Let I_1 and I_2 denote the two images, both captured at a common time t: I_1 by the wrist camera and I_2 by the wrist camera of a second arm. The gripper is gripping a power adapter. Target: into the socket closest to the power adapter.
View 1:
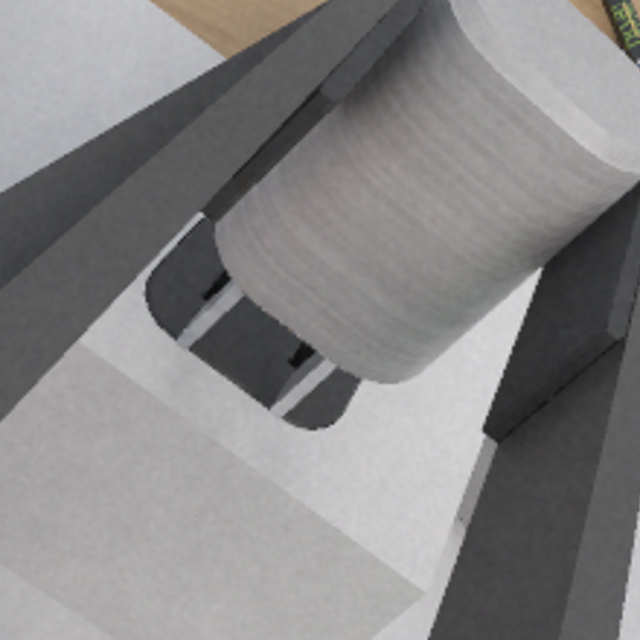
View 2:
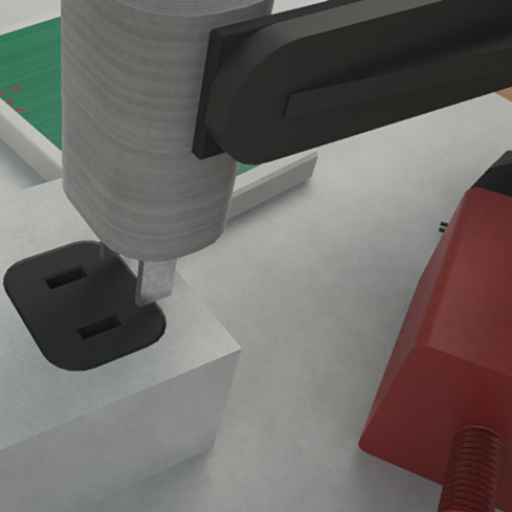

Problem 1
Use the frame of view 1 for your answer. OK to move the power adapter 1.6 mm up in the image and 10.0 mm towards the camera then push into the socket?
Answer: No. That move goes the wrong way. Move the power adapter 1.6 mm up in the image and 10.0 mm away from the camera. Then slide it straight in.
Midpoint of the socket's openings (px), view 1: [269, 316]
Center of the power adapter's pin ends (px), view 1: [238, 365]
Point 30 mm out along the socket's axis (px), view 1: [432, 164]
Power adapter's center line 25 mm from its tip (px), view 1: [381, 230]
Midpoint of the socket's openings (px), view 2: [82, 300]
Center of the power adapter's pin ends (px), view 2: [134, 275]
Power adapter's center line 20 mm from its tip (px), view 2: [143, 185]
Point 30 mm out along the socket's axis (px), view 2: [85, 156]
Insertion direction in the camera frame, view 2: [-0.01, 0.67, 0.74]
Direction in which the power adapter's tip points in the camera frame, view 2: [-0.01, 0.67, 0.74]
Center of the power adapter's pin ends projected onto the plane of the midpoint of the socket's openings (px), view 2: [133, 281]
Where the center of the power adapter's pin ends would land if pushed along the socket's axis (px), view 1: [230, 372]
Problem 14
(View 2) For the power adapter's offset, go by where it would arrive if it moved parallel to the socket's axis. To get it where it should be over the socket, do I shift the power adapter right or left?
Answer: left
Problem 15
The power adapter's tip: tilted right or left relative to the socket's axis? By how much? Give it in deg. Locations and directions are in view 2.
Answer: 0°
